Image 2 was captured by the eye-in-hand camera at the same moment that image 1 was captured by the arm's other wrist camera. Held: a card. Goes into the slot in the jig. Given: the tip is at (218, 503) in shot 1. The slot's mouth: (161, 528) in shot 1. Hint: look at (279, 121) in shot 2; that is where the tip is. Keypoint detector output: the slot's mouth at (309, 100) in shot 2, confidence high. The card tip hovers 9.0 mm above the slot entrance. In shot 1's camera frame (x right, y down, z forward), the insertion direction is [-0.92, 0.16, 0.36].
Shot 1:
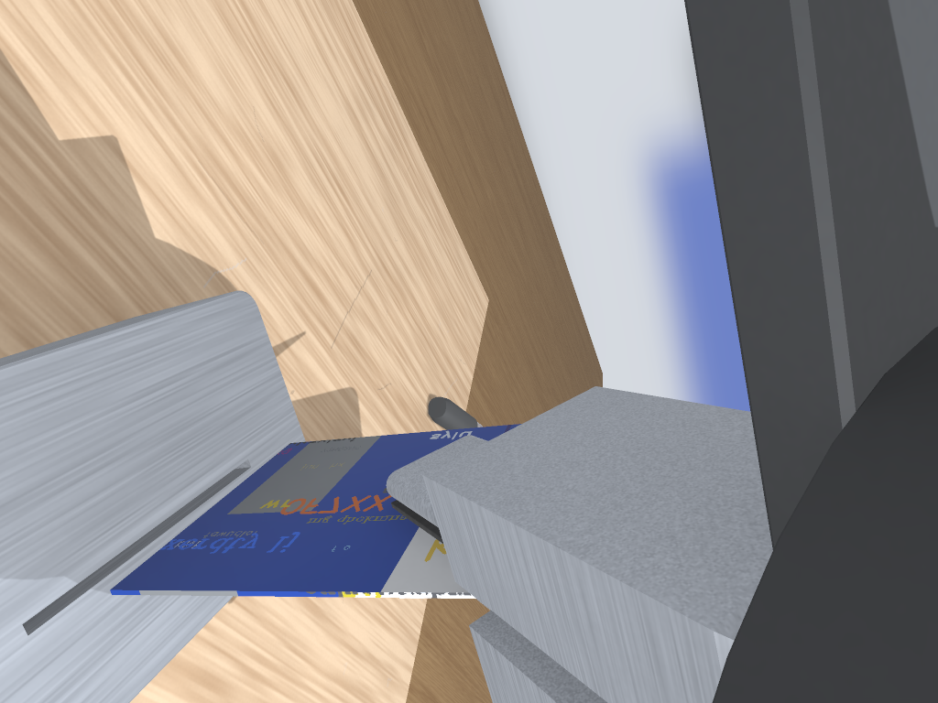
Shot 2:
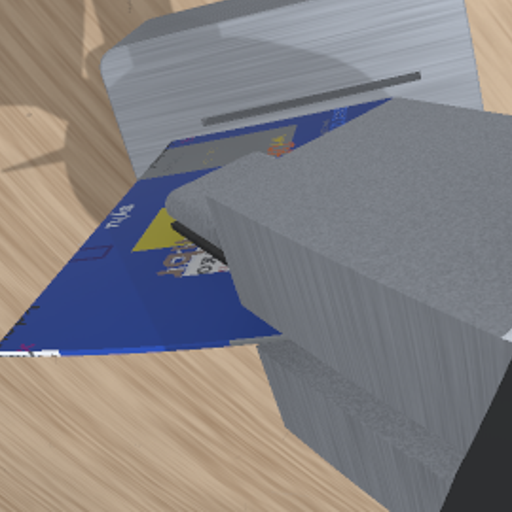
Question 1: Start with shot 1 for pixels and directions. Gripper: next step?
Tilt the card's back end 4° closer to the camera, pivoting on its tip. Shift the card 4 mm down in the image and 6 mm closer to the camera. Then guide it straight in.

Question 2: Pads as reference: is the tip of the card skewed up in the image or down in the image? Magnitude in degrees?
3° up
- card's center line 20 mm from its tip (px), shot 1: (302, 499)
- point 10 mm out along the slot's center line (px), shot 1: (199, 526)
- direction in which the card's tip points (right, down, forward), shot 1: [-0.94, 0.12, 0.31]
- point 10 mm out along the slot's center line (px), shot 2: (307, 114)
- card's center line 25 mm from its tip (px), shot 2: (262, 160)
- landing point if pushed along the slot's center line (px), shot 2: (282, 108)
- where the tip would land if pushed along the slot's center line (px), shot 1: (185, 506)

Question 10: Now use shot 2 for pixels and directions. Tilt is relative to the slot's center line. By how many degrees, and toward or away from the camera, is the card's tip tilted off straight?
2 degrees, away from the camera.
